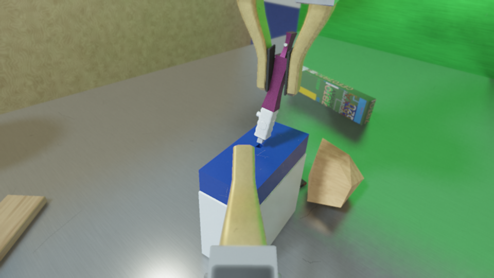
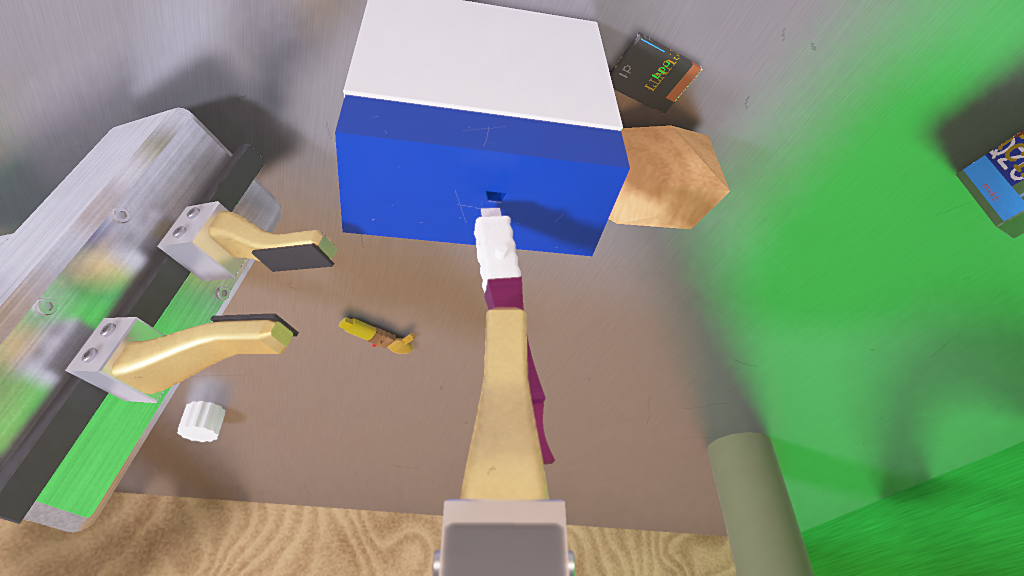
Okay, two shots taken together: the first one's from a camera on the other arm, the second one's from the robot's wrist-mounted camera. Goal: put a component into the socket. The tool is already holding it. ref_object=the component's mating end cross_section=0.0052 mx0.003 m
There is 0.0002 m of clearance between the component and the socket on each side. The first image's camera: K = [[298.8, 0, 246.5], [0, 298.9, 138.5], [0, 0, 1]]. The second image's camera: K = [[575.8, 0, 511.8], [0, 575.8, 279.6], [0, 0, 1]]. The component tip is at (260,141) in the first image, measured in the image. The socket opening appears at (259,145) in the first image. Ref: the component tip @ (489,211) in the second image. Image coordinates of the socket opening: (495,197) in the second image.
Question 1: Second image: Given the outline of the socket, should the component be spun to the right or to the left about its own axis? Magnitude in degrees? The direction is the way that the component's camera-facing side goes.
3° right
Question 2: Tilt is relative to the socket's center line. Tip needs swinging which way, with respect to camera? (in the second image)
Away from the camera.
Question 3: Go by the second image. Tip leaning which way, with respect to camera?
Toward the camera.
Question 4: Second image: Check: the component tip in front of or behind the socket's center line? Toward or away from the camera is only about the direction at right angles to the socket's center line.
behind
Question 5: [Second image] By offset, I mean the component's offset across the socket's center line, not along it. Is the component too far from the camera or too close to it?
Too far from the camera, by 1.0 mm.
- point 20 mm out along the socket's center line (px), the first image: (262,118)
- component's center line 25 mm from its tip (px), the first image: (270,106)
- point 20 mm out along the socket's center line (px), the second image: (496,251)
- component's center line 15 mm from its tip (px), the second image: (497,257)
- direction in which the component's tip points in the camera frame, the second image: [-0.16, -0.85, 0.51]
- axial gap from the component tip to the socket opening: 4.5 mm
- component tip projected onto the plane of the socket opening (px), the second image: (489,200)
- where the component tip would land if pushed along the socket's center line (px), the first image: (260,147)
